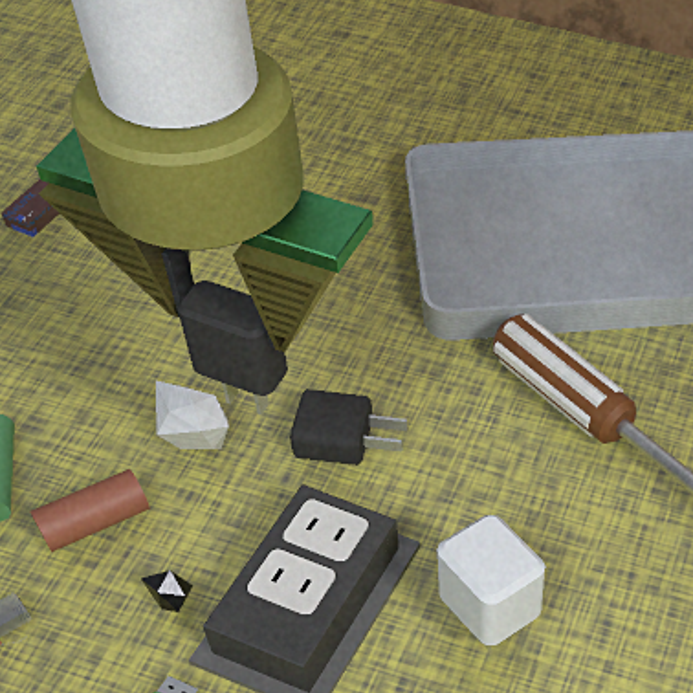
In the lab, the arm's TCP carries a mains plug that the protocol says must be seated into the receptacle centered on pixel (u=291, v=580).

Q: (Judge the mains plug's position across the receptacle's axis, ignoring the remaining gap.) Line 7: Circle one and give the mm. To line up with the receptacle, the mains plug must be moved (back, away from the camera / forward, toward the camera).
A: Forward, toward the camera, 33 mm
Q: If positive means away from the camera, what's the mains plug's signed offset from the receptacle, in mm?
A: +33 mm
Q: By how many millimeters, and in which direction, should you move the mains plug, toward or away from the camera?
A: 33 mm toward the camera
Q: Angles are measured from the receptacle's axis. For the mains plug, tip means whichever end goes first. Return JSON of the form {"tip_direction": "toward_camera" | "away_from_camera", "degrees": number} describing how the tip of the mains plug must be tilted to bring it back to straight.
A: {"tip_direction": "toward_camera", "degrees": 2}
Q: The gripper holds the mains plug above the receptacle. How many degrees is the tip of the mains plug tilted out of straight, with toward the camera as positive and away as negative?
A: -2°
